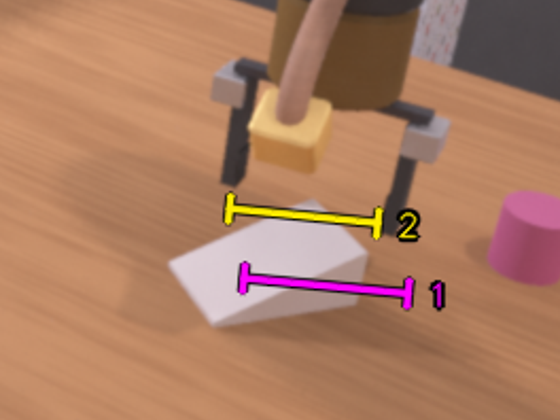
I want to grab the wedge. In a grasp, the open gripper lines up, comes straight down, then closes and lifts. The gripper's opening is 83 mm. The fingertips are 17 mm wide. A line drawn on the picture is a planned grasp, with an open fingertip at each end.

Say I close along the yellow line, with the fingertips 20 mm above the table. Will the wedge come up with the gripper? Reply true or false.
false
